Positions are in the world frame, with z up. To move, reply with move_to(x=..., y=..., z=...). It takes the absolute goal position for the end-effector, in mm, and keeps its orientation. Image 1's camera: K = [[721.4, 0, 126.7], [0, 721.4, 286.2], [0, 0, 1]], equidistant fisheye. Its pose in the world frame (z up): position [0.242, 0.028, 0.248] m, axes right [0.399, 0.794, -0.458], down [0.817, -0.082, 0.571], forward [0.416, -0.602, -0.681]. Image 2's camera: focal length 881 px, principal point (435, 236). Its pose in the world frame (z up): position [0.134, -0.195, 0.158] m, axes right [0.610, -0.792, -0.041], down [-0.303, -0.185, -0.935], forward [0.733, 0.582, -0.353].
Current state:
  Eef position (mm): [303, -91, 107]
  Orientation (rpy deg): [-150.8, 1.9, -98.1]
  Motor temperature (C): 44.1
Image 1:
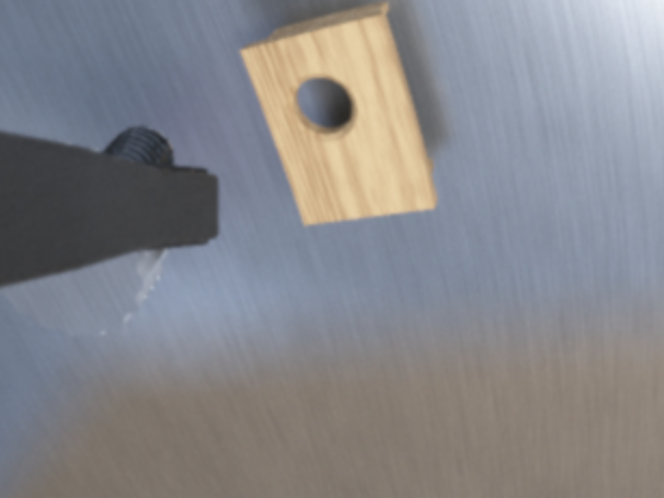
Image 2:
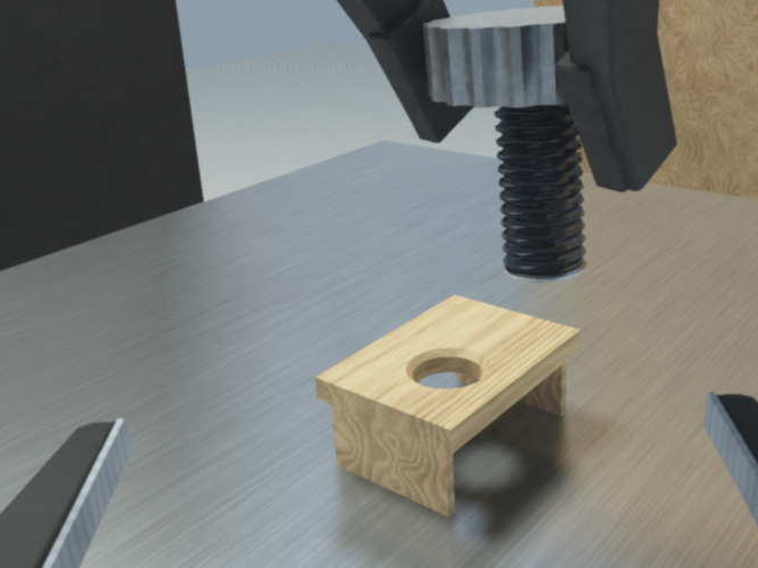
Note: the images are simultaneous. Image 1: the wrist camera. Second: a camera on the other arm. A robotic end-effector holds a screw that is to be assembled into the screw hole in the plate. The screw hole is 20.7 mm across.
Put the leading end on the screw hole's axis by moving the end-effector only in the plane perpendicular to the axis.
move_to(x=316, y=-50, z=107)
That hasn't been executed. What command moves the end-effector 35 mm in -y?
move_to(x=303, y=-126, z=107)
